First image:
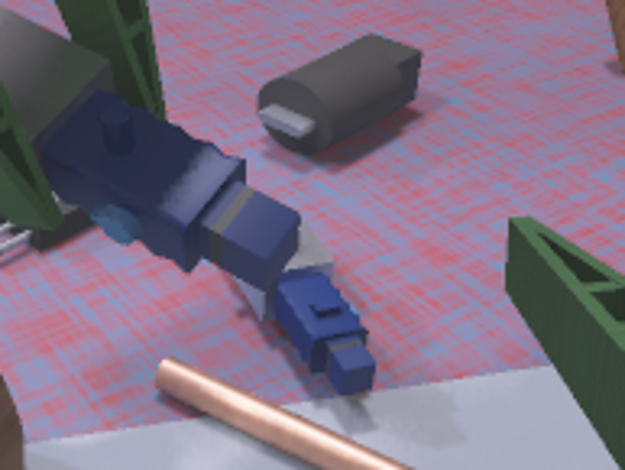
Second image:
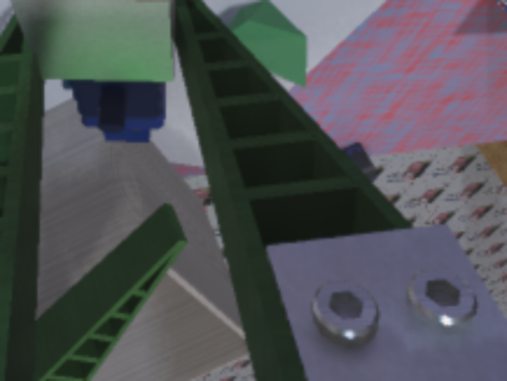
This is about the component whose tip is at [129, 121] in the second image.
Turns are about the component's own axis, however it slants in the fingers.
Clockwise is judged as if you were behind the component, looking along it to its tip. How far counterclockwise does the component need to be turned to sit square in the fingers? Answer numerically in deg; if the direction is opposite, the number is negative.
10
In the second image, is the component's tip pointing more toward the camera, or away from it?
Away
